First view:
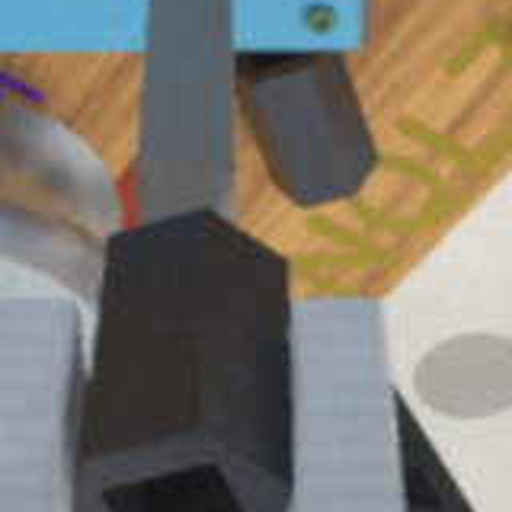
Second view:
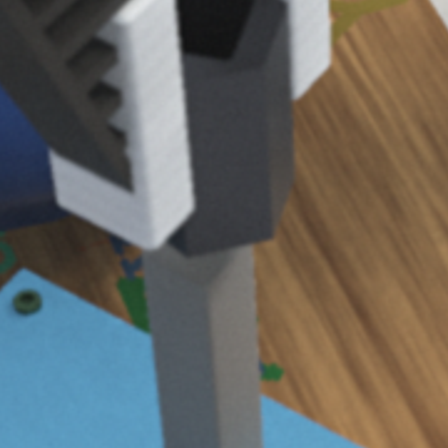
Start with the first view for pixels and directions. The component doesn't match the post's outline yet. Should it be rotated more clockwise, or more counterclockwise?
It should be rotated more clockwise.

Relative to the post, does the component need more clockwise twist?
Yes.

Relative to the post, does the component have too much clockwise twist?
No.

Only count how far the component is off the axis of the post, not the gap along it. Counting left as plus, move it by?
0.7 mm

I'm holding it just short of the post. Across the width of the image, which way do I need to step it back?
To the left.

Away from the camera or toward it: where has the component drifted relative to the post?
Away from it

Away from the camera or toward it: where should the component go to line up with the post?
Toward it

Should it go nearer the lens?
Yes
